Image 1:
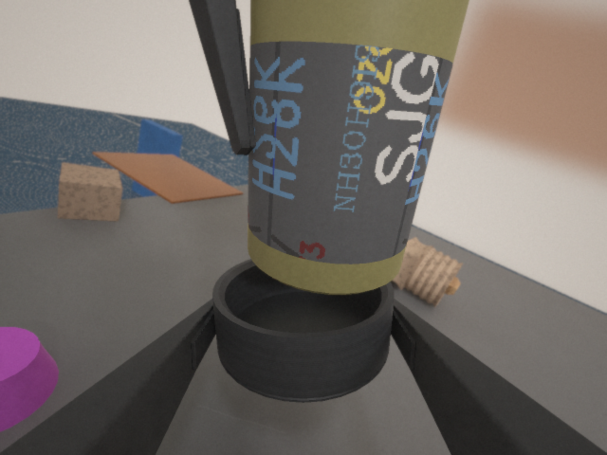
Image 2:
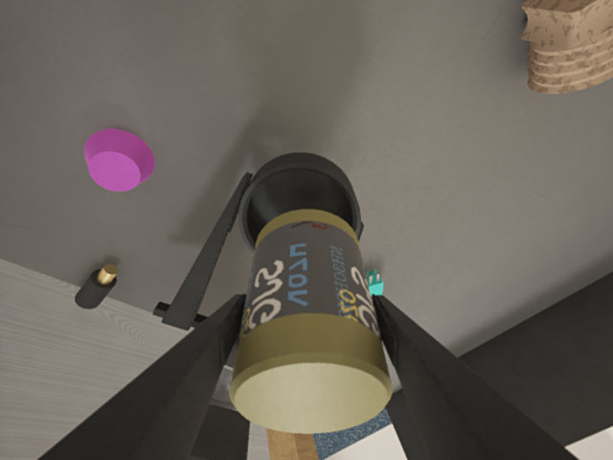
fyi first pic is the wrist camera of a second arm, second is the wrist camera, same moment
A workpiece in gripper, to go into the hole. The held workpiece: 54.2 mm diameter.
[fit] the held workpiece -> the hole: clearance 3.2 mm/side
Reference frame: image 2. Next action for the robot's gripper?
Tilt the workpiece's tail end 9° closer to the camera, pivoting on its leading end. Shift the workpiece 4.6 mm left and 7.9 mm closer to the camera. Then push it straight in.
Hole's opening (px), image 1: [303, 282]
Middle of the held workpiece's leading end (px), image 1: [323, 251]
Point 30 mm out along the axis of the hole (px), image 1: [303, 208]
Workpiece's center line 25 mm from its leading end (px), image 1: [331, 185]
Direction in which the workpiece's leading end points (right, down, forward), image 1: [-0.09, 0.91, 0.41]
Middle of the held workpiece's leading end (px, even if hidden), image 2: [307, 249]
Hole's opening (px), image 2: [299, 223]
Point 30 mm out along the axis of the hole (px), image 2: [297, 251]
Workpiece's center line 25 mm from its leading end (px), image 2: [308, 284]
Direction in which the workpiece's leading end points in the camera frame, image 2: [-0.02, -0.60, 0.80]
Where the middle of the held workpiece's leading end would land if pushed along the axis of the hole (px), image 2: [307, 235]
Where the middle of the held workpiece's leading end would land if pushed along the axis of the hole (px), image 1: [322, 289]
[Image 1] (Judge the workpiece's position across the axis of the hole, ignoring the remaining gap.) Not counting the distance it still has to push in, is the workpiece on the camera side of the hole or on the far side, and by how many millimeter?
On the camera side, 5.3 mm.
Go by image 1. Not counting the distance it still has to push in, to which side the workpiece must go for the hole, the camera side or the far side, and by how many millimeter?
To the far side, 5.3 mm.
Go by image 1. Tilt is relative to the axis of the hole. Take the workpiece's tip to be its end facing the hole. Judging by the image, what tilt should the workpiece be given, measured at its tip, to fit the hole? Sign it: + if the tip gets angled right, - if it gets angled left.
5°
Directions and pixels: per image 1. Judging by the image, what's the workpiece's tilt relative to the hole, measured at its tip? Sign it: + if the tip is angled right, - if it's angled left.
-5°
